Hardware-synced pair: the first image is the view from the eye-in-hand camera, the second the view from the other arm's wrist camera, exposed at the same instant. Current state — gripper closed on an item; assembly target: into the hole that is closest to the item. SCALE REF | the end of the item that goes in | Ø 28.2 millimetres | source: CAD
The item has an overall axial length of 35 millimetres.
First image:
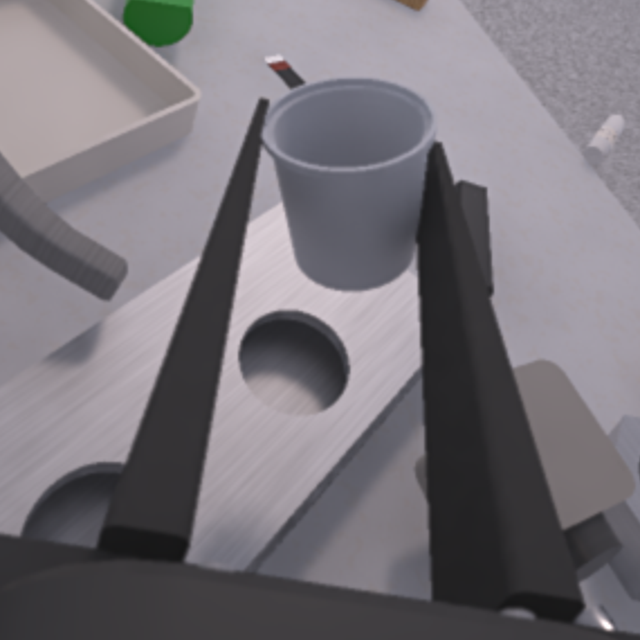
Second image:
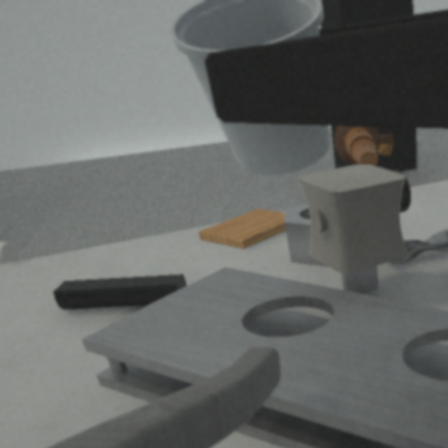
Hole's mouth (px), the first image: (295, 359)
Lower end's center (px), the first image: (354, 246)
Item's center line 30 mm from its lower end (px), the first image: (349, 136)
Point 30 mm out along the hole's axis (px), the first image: (324, 288)
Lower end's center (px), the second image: (283, 147)
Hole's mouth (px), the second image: (288, 315)
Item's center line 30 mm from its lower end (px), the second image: (252, 36)
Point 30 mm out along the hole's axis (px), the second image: (273, 229)
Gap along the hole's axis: 53.7 mm
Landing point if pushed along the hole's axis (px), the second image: (308, 312)
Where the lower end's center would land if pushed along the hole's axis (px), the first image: (296, 383)

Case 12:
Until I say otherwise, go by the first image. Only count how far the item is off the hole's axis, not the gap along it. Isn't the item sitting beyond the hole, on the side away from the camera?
No

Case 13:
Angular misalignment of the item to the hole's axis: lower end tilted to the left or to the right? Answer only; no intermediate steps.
Right

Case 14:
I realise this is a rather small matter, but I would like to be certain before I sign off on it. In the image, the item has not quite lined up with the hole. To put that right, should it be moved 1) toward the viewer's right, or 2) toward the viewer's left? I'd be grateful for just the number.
2

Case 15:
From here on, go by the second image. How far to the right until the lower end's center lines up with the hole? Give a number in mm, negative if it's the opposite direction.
-6.8

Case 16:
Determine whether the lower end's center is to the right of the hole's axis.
Yes
